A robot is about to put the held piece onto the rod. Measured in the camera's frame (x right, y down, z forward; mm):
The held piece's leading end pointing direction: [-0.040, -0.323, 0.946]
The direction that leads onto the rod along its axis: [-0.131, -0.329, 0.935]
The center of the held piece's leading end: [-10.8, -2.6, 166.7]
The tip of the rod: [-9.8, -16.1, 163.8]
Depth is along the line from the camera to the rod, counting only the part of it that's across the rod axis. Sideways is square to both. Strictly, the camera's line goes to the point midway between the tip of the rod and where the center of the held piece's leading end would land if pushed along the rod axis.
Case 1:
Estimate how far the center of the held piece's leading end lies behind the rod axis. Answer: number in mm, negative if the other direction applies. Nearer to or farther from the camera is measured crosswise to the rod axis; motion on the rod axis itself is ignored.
13

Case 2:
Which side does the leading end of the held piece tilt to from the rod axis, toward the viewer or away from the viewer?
Away

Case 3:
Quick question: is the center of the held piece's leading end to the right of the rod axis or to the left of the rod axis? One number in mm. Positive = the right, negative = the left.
-4

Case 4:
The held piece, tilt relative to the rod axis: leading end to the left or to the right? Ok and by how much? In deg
Right, 5°
